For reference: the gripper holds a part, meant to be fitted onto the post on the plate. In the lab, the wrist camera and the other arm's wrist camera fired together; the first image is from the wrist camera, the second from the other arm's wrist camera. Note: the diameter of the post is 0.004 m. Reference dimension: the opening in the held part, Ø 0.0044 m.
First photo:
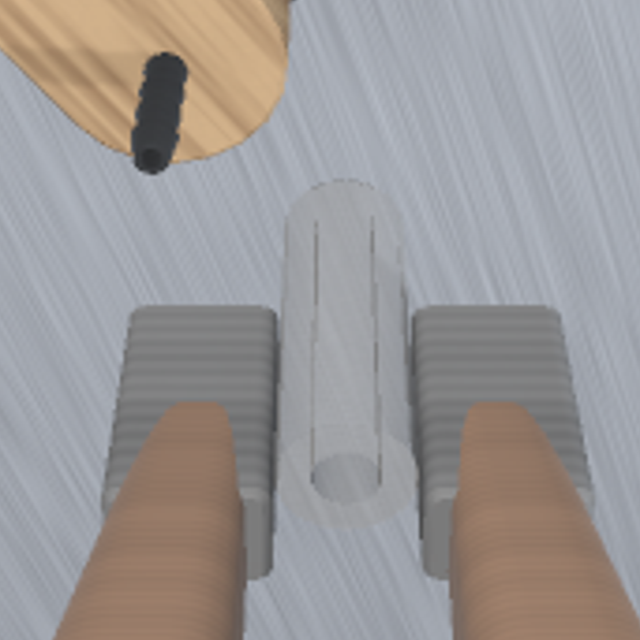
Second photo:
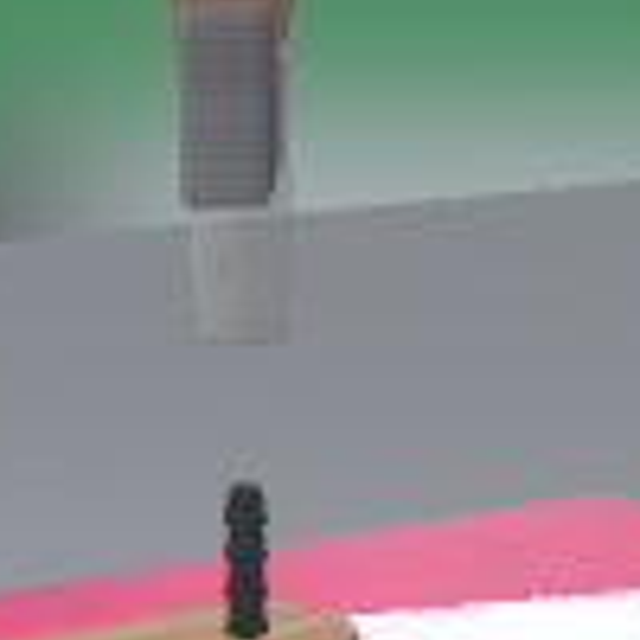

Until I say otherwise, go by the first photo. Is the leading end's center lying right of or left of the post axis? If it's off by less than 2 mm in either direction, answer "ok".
Right

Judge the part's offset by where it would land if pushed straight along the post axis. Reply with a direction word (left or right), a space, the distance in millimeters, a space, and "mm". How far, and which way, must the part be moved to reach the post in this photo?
left 15.6 mm

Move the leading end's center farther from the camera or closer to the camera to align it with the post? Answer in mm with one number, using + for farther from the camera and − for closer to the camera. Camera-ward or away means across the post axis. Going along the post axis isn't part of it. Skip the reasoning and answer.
2.4
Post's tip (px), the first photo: [151, 158]
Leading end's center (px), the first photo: [344, 226]
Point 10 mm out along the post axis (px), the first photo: [139, 233]
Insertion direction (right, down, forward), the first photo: [0.00, -0.51, 0.86]
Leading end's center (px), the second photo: [243, 336]
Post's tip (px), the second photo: [245, 487]
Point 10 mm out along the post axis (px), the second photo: [243, 377]
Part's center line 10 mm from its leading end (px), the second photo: [241, 230]
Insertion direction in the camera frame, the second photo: [0.00, 0.94, 0.33]
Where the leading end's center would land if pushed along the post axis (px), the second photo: [244, 445]
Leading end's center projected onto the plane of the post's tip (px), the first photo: [343, 149]

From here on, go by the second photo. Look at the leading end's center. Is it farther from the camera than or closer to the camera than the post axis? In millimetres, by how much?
15.8 mm farther

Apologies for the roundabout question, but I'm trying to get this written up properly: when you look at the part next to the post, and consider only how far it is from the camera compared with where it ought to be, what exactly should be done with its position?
Move it closer to the camera

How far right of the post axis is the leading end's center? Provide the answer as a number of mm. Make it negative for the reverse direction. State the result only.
0.0
